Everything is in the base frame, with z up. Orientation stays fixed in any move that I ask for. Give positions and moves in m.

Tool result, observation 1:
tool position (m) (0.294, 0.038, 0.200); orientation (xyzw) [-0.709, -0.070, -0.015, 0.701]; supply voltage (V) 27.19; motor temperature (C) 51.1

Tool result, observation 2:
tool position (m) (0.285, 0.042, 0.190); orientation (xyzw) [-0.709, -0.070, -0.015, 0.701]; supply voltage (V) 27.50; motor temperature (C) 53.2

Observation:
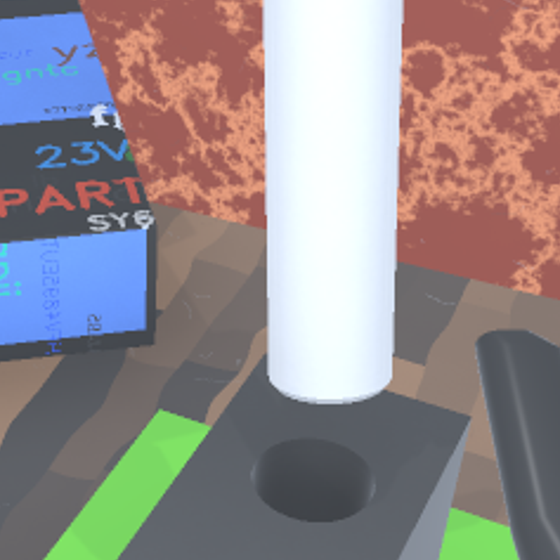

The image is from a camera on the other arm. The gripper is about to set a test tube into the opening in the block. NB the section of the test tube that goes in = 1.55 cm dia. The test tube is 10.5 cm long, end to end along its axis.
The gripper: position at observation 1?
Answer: (0.294, 0.038, 0.200)
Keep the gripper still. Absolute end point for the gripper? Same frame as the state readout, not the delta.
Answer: (0.285, 0.042, 0.190)
